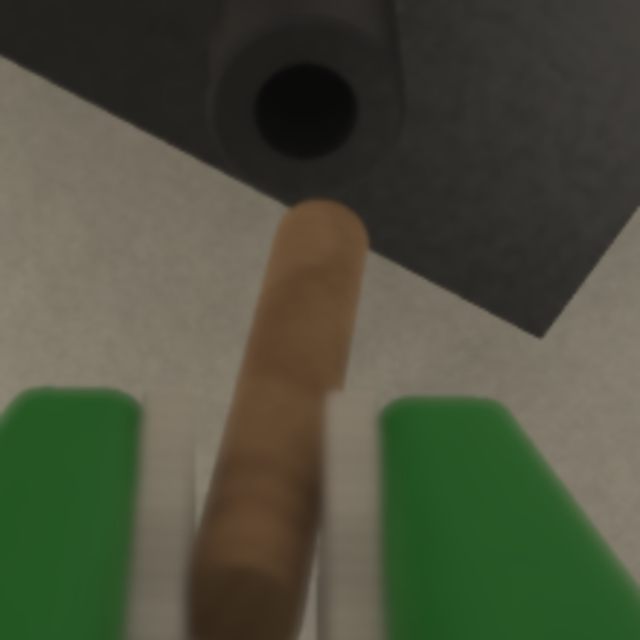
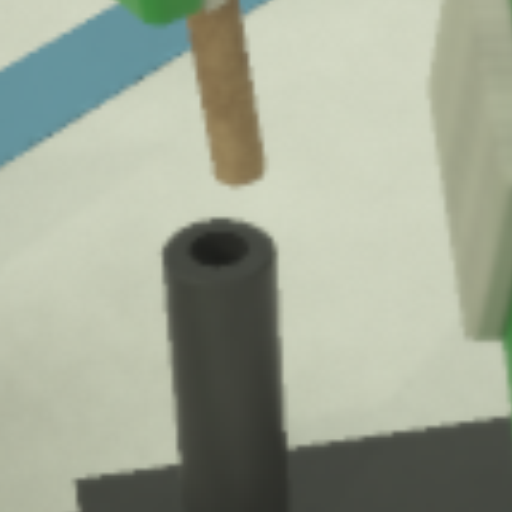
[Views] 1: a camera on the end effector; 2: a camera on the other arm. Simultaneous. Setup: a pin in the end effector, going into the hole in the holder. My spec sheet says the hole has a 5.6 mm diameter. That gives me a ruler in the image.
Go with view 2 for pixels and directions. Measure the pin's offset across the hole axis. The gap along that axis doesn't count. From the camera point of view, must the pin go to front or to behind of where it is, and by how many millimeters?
To behind, 1.8 mm
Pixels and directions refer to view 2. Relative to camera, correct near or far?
Far
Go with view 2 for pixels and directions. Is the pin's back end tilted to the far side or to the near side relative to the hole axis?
Near side
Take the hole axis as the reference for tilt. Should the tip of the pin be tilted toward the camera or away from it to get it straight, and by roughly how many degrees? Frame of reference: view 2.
Toward the camera, 3°
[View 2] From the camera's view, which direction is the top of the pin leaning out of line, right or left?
Left
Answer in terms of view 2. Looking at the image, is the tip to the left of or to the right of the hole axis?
Right
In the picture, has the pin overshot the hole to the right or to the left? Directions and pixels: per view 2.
It has overshot to the right.
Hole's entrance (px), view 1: (305, 111)
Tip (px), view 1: (321, 242)
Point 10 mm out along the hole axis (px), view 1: (306, 192)
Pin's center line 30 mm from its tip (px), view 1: (247, 581)
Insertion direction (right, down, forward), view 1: [0.03, -0.52, 0.85]
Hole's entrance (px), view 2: (218, 248)
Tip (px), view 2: (240, 170)
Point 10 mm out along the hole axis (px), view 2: (212, 158)
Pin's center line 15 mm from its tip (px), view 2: (216, 29)
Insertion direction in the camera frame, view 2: [0.08, 0.90, 0.43]
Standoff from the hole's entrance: 9.7 mm
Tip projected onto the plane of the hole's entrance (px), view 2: (245, 259)
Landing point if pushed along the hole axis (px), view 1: (319, 162)
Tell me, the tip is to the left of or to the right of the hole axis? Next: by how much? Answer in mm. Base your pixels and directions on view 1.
Right, 0.7 mm
